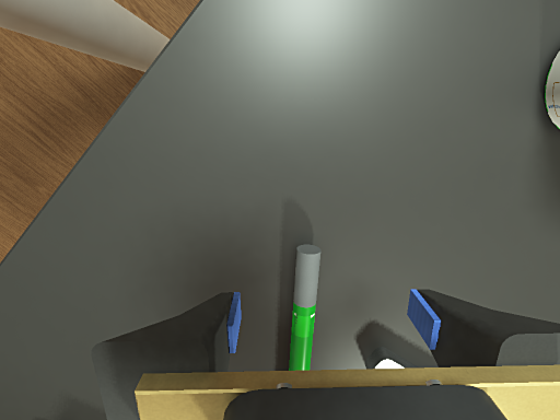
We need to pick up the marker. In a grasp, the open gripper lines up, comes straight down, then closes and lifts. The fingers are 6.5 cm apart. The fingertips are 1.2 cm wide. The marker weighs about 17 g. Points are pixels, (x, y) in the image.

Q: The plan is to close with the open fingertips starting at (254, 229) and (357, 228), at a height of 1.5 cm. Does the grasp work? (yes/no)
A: no
